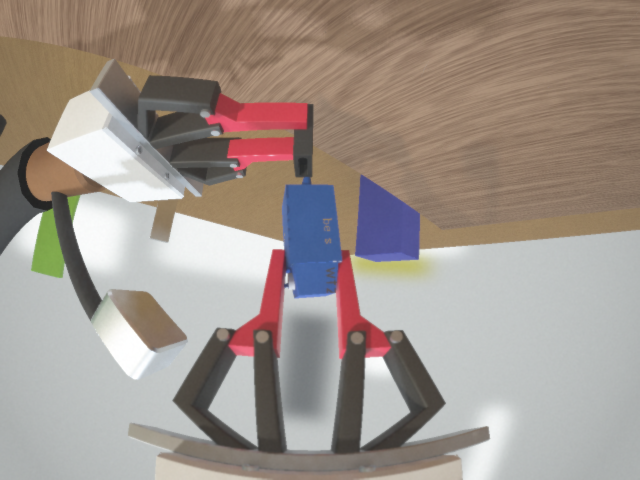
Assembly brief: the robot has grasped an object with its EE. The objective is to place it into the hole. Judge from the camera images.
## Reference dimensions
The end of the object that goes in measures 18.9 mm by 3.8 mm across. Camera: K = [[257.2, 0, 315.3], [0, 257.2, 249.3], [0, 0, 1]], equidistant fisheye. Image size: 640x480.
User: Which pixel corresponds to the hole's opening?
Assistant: [303, 167]
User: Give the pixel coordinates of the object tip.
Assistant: [304, 185]
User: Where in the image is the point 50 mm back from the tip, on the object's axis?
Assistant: [312, 282]
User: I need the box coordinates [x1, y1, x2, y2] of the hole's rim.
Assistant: [297, 157, 307, 175]
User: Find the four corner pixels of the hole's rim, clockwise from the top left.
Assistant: [297, 157], [307, 157], [307, 175], [299, 175]
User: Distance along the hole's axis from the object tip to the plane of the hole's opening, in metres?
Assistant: 0.0066 m
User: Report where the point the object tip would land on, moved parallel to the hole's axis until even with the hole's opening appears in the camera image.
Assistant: [305, 174]
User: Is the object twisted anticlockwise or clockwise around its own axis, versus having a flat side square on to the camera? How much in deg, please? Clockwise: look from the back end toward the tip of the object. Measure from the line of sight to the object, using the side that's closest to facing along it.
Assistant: Clockwise, 11 degrees
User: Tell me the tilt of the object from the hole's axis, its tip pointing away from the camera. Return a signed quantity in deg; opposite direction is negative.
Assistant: 4
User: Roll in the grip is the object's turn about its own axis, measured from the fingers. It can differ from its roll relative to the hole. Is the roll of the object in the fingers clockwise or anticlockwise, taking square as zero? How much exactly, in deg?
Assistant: Clockwise, 9 degrees
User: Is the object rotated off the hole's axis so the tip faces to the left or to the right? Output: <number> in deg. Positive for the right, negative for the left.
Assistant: -5
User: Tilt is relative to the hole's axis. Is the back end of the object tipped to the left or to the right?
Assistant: right
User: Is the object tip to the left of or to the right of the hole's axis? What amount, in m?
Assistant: Right, 0.0011 m
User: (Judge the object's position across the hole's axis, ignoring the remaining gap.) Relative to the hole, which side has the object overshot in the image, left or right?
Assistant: Right
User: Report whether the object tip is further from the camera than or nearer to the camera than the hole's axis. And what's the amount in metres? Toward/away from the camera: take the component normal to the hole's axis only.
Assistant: Further, 0.0075 m
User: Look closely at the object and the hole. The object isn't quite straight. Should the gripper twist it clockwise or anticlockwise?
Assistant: anticlockwise
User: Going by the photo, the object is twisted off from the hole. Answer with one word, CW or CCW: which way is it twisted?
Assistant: CW
